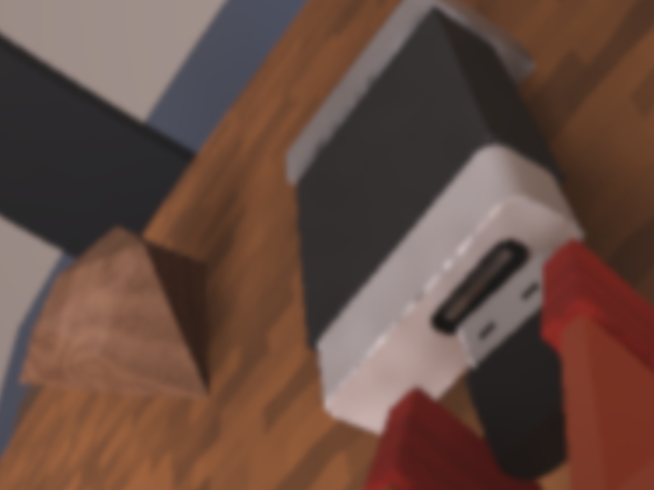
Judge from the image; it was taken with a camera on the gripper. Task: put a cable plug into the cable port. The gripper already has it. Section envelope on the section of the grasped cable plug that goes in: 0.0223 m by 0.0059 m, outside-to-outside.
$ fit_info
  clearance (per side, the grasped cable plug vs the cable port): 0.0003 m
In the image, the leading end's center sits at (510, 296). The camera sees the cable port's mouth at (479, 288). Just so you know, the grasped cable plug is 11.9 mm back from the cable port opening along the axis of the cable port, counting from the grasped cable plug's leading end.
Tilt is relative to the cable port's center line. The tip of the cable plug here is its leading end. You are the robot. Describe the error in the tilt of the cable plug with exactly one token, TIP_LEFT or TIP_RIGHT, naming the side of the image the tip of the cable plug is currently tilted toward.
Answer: TIP_LEFT
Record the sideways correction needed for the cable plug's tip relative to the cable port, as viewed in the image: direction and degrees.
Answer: Right, 3°
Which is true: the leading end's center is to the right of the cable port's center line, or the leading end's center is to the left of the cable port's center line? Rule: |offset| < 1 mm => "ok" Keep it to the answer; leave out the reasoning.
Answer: Right
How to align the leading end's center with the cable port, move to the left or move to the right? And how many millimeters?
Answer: Left, 4.6 mm
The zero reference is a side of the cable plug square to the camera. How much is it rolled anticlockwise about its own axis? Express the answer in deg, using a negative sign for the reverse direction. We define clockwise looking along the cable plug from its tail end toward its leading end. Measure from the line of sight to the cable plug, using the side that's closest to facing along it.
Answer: 26
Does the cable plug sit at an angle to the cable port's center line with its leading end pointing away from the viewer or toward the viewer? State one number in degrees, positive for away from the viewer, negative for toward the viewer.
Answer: -2
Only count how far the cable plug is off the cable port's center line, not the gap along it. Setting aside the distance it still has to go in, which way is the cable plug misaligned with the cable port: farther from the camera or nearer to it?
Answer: Nearer
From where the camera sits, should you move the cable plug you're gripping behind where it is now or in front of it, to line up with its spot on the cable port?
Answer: Behind
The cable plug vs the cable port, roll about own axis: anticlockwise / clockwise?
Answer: Clockwise
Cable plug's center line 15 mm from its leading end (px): (539, 358)
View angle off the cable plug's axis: 44°
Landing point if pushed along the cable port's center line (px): (494, 253)
